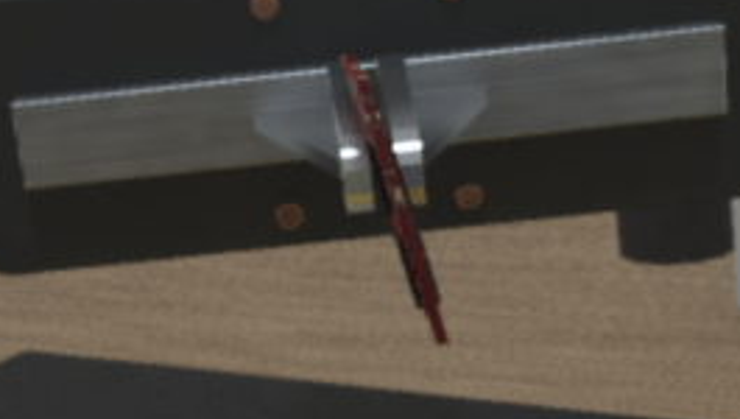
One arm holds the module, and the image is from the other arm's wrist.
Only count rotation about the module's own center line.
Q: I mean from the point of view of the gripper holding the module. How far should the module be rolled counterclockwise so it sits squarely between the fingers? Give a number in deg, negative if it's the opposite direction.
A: 11
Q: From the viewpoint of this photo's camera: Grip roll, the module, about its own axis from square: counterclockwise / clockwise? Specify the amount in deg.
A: 11 deg counterclockwise
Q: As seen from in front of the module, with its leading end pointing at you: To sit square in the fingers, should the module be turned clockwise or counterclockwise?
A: Clockwise
